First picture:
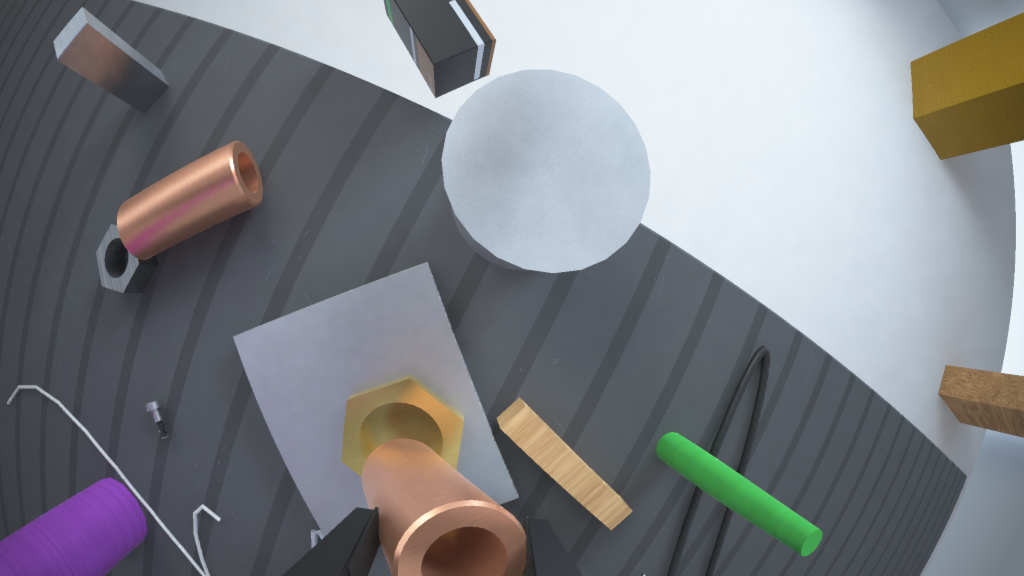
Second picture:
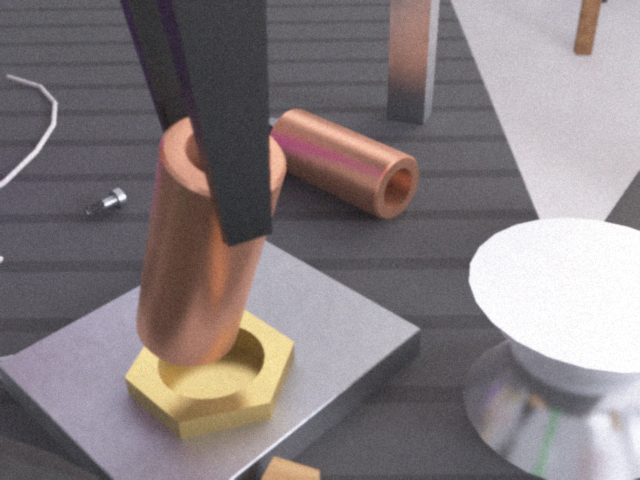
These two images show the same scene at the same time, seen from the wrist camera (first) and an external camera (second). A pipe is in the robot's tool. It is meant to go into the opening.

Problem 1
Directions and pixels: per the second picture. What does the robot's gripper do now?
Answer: Swing the pipe's back end 12 degrees to the left and 14 degrees further from the camera, pivoting on its tip. Shift the pipe 7.0 mm to the right and 5.2 mm further from the camera. Then push it straight in.
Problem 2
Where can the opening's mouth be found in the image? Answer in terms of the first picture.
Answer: [400, 442]
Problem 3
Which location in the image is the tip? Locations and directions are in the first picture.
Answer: [403, 478]
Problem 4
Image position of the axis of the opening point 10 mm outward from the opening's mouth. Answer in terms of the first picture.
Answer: [398, 450]
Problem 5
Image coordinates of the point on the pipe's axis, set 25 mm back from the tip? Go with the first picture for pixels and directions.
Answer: [415, 496]
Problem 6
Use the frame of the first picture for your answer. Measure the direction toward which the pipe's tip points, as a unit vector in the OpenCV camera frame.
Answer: [-0.42, 0.15, 0.90]
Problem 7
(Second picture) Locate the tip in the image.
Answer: [187, 323]
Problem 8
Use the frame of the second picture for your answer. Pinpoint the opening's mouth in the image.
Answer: [211, 359]
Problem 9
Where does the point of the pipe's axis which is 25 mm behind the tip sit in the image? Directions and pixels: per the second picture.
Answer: [196, 281]
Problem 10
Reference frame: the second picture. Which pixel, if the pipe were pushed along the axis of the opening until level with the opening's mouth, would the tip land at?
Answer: [194, 371]
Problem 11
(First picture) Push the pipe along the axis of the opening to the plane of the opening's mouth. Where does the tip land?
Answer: [408, 457]
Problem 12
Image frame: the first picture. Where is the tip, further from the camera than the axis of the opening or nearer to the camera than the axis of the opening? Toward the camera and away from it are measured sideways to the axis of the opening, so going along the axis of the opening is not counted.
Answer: Further
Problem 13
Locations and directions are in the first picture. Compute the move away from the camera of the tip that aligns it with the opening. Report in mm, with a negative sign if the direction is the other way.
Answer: -6.7
